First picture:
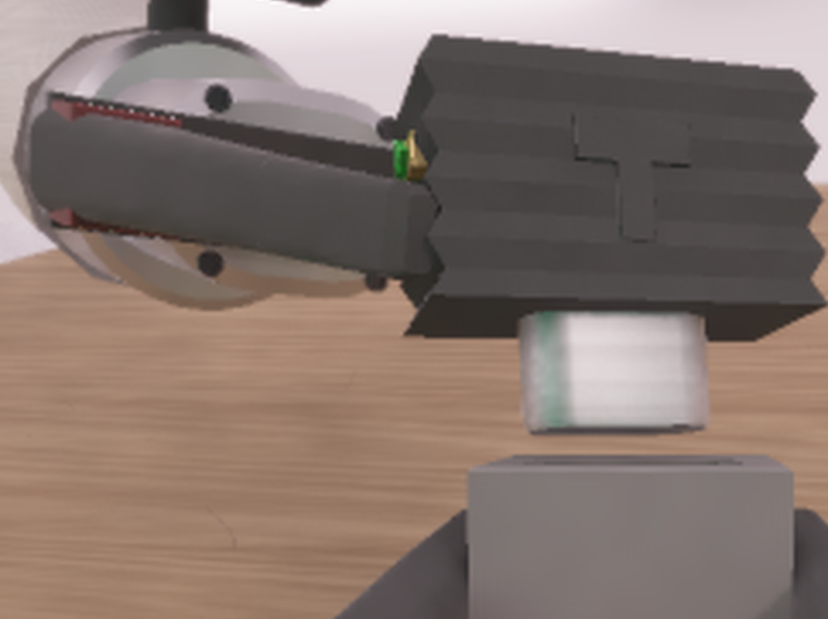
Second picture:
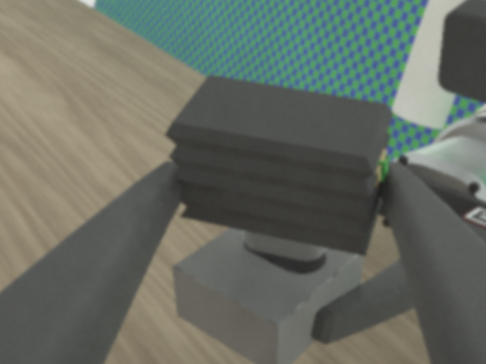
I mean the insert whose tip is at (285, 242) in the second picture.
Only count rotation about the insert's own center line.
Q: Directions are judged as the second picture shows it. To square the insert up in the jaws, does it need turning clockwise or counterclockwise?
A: Counterclockwise
